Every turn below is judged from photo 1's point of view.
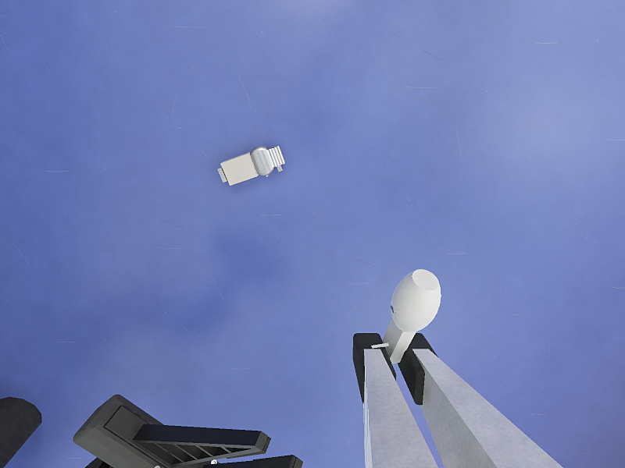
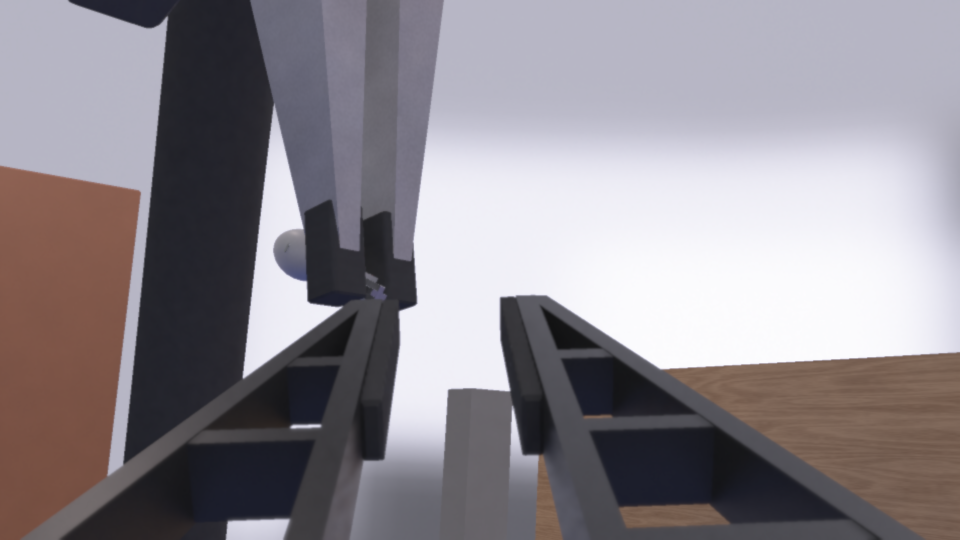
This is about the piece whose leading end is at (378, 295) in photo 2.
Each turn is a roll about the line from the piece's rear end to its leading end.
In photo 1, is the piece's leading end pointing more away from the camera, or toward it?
away
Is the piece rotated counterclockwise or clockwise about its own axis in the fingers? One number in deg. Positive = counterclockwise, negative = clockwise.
12
